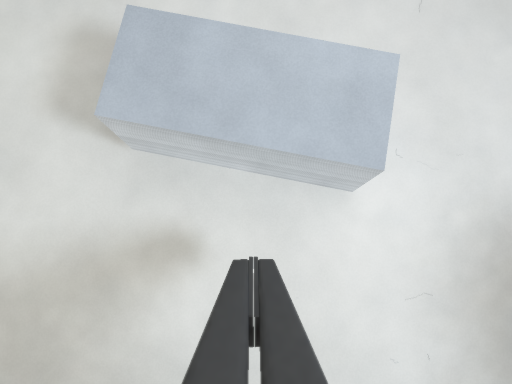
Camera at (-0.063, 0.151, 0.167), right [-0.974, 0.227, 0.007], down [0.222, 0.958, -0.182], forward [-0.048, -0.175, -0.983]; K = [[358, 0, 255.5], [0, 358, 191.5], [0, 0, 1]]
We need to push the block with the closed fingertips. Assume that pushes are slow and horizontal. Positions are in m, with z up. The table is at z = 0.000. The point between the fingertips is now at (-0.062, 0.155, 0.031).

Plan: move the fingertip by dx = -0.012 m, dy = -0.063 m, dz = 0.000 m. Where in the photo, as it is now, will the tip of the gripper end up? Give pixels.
(247, 107)

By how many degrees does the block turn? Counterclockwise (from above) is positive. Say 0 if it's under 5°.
0
